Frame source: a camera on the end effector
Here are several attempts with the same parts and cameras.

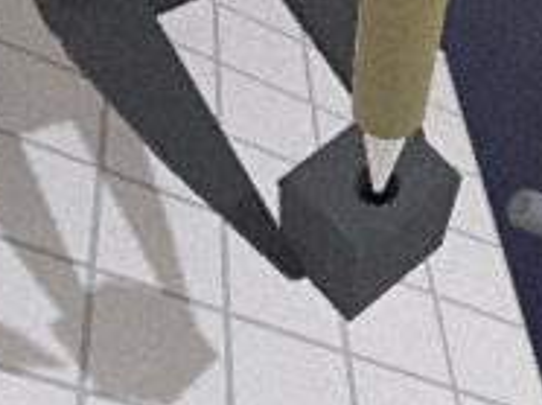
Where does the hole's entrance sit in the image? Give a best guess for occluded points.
(377, 185)
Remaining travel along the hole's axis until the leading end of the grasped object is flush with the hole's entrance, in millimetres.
20.1 mm

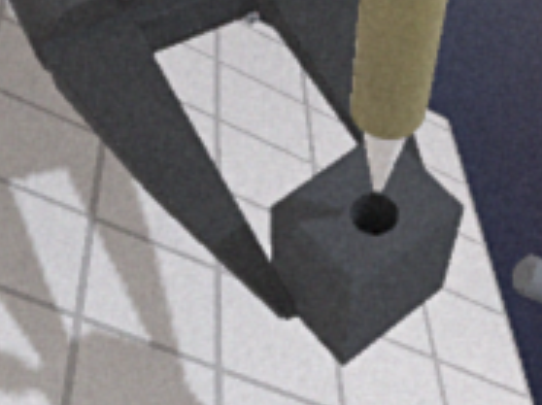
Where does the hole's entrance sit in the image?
(374, 213)
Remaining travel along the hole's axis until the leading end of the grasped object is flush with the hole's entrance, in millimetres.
10.8 mm

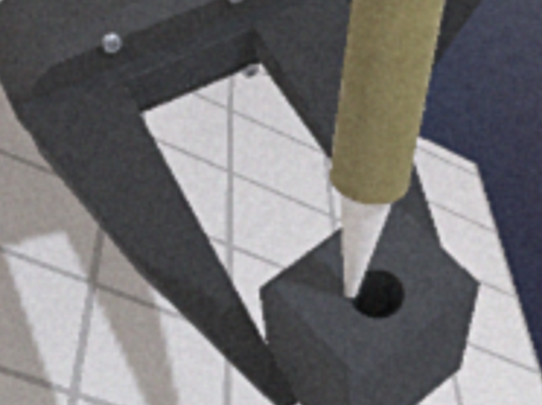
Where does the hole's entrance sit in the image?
(377, 293)
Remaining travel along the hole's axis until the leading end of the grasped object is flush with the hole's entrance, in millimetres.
0.5 mm

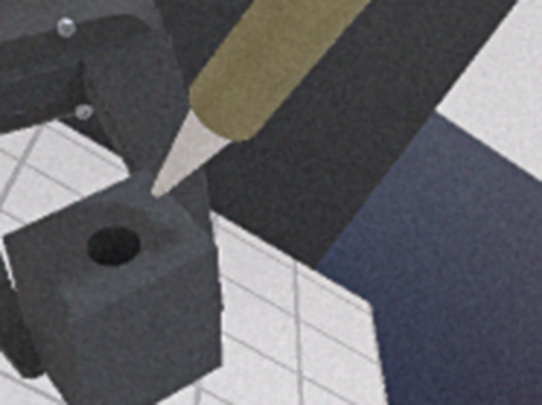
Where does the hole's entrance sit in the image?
(113, 246)
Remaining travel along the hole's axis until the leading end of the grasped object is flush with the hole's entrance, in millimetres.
10.2 mm
